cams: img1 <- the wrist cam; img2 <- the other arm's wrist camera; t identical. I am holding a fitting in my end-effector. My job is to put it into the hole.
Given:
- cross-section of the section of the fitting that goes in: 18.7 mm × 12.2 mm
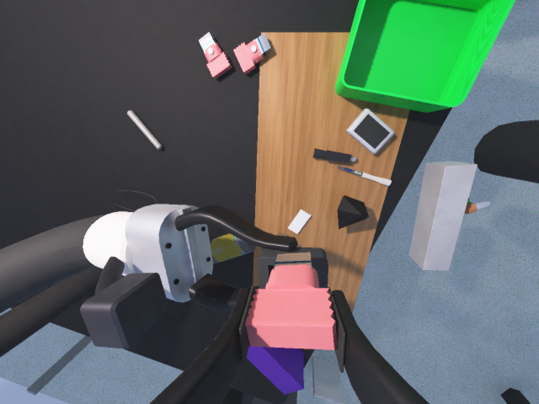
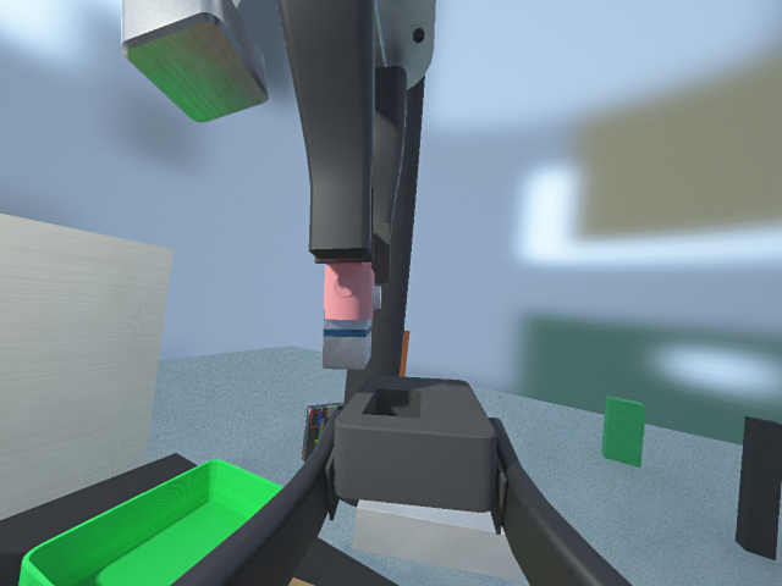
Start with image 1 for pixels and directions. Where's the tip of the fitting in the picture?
[295, 262]
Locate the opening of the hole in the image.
[284, 275]
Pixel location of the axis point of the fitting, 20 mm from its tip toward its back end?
[293, 284]
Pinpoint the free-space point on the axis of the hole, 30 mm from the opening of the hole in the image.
[278, 312]
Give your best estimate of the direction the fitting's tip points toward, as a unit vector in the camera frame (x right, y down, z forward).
[0.16, -0.25, 0.95]
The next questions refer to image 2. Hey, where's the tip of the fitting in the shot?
[349, 362]
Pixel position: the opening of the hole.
[395, 401]
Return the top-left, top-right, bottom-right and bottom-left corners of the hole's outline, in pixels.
[376, 388], [421, 391], [420, 418], [361, 414]
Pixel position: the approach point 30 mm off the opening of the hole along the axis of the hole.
[397, 296]
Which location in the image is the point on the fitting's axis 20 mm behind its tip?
[350, 300]
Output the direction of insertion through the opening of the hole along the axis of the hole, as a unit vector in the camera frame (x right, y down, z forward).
[-0.03, 1.00, -0.02]
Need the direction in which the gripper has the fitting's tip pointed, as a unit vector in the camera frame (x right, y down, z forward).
[-0.03, 1.00, -0.02]
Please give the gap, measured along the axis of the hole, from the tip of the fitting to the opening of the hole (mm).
9
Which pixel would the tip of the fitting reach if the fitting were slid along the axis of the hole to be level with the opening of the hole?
[348, 389]
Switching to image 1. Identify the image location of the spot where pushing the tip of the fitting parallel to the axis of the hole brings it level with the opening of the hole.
[295, 254]
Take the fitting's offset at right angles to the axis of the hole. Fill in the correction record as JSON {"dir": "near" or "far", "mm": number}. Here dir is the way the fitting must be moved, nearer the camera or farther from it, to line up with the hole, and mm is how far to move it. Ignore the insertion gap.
{"dir": "far", "mm": 17}
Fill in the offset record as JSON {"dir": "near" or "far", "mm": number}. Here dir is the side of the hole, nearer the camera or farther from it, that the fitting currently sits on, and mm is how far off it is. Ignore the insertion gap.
{"dir": "near", "mm": 17}
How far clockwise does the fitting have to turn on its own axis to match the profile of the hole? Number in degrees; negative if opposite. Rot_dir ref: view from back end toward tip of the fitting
6
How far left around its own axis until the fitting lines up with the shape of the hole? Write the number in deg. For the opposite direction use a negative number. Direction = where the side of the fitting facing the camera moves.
-6
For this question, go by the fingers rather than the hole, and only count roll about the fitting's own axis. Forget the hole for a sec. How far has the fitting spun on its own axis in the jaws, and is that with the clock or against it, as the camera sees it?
6 degrees against the clock
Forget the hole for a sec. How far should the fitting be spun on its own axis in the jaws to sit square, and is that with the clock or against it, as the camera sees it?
6 degrees with the clock
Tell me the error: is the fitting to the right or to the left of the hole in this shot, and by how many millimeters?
To the right, 5 millimeters
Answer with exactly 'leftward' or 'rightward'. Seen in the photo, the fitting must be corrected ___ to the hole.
leftward
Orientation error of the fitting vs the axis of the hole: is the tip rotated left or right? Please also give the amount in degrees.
0°
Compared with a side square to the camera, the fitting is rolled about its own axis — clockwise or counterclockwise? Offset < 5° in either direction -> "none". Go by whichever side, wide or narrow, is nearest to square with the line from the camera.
Counterclockwise
